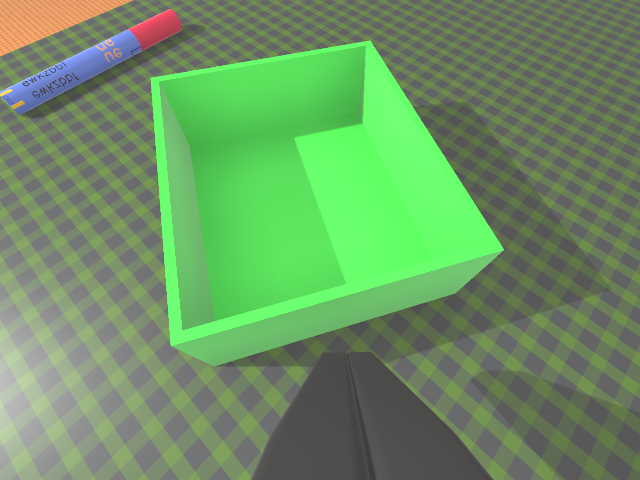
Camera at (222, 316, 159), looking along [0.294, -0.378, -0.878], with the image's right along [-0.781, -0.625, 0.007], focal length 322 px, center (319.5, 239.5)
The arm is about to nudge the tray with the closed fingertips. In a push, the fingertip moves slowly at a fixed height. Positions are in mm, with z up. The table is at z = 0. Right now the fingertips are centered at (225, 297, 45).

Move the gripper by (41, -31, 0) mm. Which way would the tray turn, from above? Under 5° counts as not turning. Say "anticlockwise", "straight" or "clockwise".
straight

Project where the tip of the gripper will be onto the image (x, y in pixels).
(311, 228)
